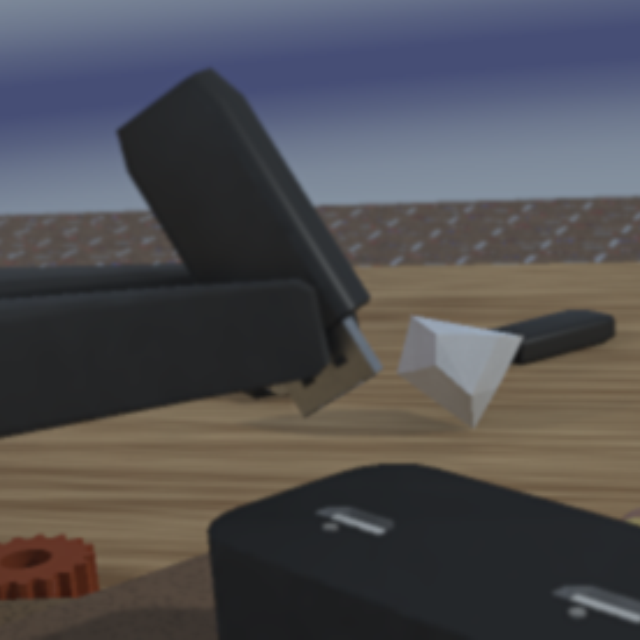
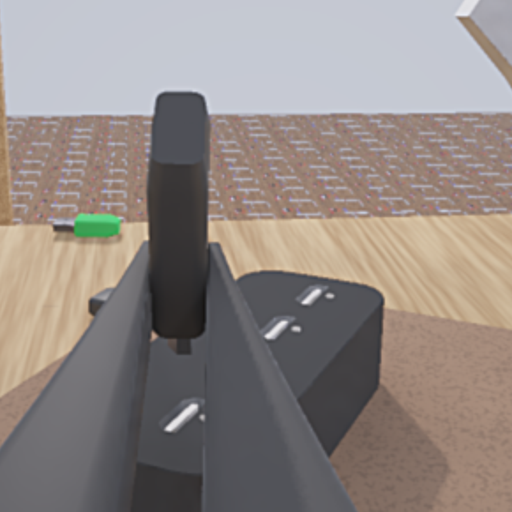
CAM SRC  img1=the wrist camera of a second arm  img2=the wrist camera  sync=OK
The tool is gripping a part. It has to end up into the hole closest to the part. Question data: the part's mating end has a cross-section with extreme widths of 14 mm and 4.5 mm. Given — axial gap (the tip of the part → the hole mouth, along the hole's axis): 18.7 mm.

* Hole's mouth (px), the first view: [358, 518]
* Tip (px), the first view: [346, 392]
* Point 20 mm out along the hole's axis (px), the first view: [345, 383]
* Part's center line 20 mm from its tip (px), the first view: [272, 273]
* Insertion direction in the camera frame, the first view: [0.10, 0.99, 0.10]
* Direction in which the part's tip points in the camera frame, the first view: [0.53, 0.84, -0.12]
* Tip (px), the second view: [180, 325]
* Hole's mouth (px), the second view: [181, 413]
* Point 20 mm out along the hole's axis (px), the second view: [180, 319]
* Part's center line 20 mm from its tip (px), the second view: [180, 256]
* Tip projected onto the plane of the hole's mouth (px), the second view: [181, 413]
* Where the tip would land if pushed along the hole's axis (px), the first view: [358, 518]

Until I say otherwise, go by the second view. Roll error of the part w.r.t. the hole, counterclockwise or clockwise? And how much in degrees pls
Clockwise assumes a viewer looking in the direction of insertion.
26 degrees counterclockwise

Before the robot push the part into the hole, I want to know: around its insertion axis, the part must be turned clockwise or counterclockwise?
Clockwise

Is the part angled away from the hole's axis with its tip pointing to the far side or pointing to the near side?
Far side

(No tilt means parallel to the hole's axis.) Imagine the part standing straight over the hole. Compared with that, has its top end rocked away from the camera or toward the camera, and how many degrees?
Toward the camera, 30 degrees.

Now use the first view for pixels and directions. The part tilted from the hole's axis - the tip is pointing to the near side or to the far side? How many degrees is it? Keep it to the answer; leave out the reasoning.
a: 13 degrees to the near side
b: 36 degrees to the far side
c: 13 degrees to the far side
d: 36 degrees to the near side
a

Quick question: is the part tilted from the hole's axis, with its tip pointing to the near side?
Yes
